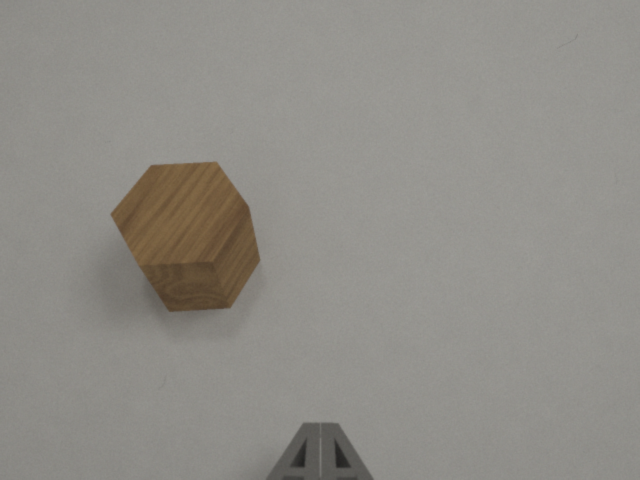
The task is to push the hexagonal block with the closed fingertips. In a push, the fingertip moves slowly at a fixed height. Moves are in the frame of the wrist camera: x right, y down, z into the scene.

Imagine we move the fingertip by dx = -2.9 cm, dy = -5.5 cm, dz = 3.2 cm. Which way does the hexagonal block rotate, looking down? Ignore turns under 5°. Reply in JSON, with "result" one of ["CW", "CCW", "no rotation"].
{"result": "CCW"}

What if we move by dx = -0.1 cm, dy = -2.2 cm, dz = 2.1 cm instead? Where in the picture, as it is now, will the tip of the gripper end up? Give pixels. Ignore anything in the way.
(317, 328)
